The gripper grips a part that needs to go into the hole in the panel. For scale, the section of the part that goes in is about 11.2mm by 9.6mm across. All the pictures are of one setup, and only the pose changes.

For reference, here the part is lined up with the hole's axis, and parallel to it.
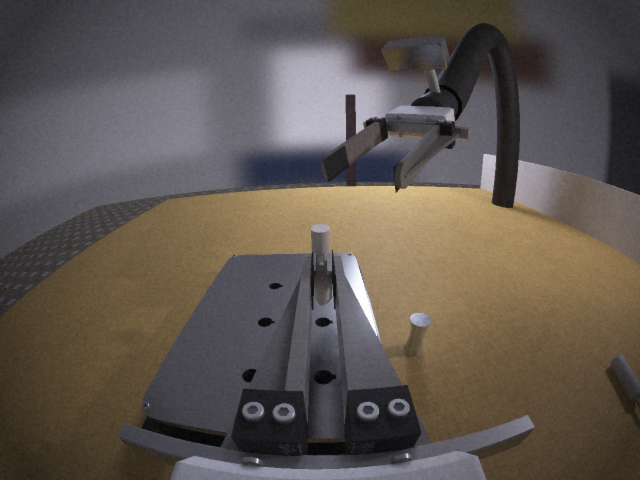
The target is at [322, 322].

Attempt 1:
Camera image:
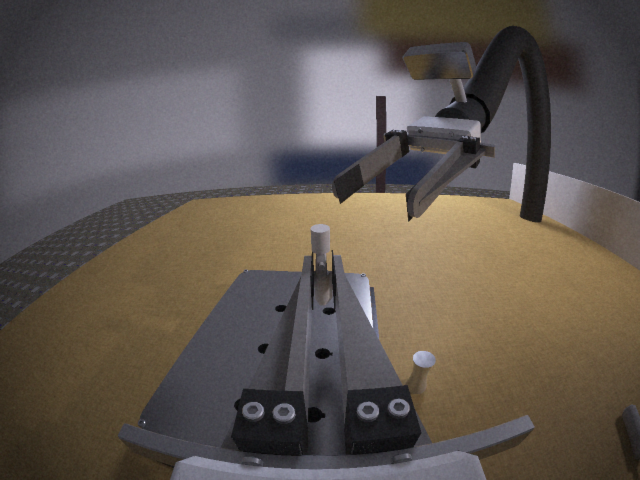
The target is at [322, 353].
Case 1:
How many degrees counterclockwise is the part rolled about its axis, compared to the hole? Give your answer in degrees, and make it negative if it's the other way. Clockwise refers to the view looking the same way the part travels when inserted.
+7
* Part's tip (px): [322, 303]

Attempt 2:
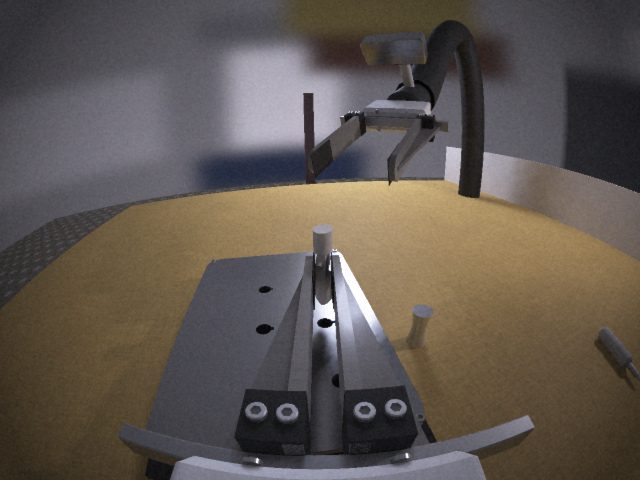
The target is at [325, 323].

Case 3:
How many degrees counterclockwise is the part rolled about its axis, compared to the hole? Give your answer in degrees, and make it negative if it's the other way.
-20
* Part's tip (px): [323, 303]

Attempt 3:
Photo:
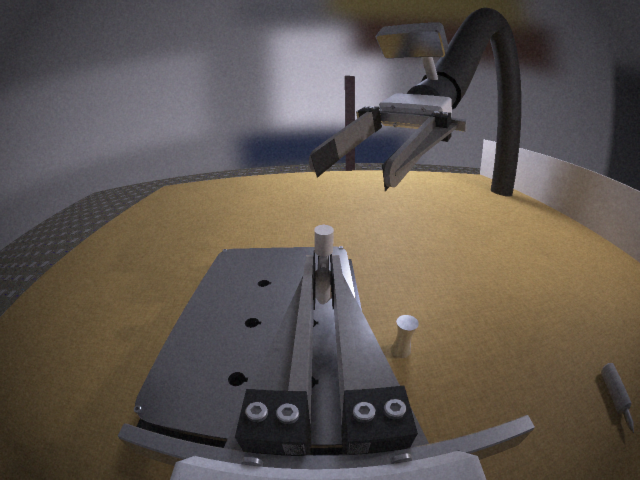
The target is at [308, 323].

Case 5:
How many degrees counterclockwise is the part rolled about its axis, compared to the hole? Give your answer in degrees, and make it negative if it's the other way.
-1
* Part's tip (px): [322, 302]

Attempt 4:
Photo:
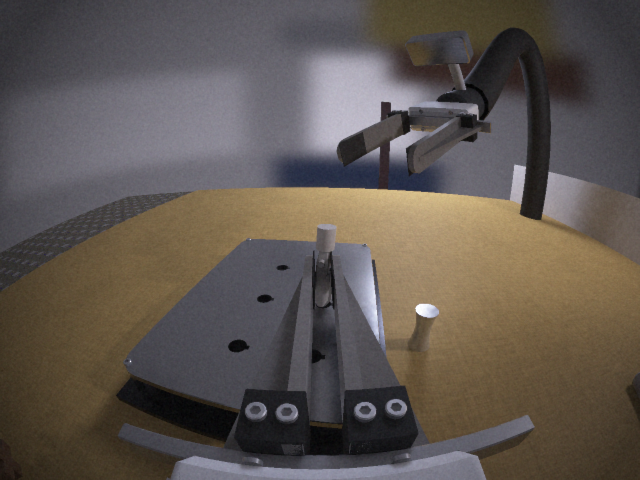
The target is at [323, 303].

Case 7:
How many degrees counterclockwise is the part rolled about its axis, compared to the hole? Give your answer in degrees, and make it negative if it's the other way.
-4
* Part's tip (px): [320, 305]

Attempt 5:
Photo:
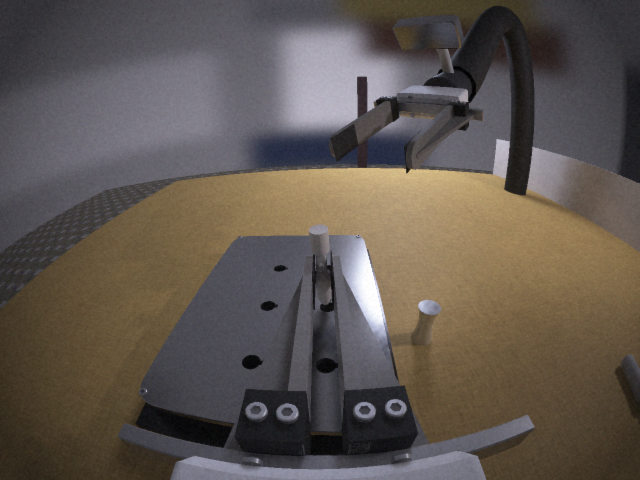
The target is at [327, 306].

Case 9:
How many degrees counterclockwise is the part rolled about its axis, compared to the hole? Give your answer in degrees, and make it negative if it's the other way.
+2
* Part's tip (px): [325, 302]
